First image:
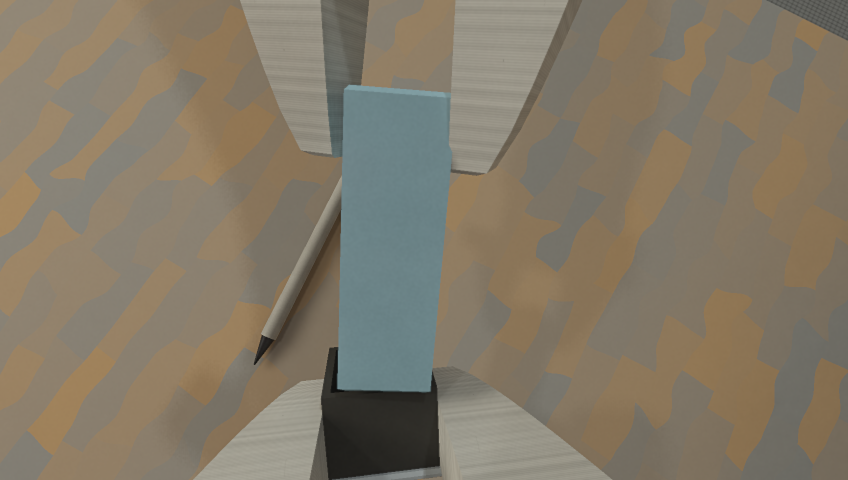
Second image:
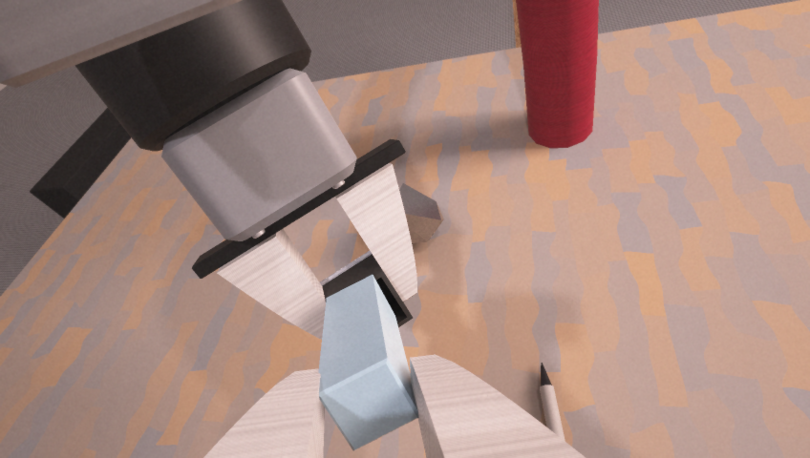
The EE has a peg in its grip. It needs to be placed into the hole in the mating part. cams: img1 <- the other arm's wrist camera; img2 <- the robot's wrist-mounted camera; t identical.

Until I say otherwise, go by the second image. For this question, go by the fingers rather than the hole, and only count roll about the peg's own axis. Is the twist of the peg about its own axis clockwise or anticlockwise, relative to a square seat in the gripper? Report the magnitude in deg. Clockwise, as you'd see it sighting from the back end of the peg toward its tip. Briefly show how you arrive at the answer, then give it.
Across its tip, its midline runs from (340, 316) to (382, 295)
Square in the fingers, that would run from (338, 308) to (384, 303)
So it's rolled about 23° anticlockwise
Final answer: Anticlockwise, 23 degrees
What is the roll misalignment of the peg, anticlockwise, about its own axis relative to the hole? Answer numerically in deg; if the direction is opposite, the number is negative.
-4
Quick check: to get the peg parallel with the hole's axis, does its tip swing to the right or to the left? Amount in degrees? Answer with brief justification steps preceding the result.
Tip at (361, 306)
50 mm back along its center line: (367, 374)
If it were straight, that would be at (390, 378)
The difference has a component of 19.9 px to the left
At about 3.38 px/mm, that's 19.9 / 3.38 = 5.9 mm
Its back end leans asin(5.9 / 50) = 7° that way, so its tip points to the right
Final answer: Left, 7 degrees
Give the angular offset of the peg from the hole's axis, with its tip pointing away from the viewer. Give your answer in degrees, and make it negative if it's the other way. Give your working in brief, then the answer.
Tip at (361, 306)
50 mm back along its center line: (367, 374)
If it were straight, that would be at (390, 378)
The difference has a component of 11.5 px toward the viewer
At about 2.76 px/mm, that's 11.5 / 2.76 = 4.2 mm
Its back end leans asin(4.2 / 50) = 5° that way, so its tip points away from the viewer
Final answer: +5
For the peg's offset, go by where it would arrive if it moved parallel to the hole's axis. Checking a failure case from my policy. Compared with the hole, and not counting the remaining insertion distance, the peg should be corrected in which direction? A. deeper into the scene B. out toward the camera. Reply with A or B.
A
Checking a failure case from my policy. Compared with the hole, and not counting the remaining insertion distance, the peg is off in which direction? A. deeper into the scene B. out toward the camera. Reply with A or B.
B
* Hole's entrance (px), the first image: (378, 365)
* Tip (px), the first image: (384, 367)
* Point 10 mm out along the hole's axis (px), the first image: (375, 329)
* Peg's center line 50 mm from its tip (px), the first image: (396, 164)
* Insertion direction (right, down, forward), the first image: [0.04, 0.98, 0.21]
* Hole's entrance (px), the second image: (371, 312)
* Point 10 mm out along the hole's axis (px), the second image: (376, 323)
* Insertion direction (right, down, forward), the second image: [-0.27, -0.27, 0.92]
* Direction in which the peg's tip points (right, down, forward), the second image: [-0.13, -0.24, 0.96]
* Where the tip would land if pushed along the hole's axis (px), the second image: (360, 303)
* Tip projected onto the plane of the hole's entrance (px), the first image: (385, 376)
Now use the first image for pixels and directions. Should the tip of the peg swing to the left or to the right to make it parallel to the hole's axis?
Right
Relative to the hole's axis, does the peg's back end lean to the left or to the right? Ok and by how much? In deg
Right, 6 degrees
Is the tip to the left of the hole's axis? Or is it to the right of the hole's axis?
Right
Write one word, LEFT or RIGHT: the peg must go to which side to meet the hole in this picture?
LEFT
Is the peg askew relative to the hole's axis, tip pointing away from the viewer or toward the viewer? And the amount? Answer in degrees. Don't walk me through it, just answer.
Away, 6 degrees
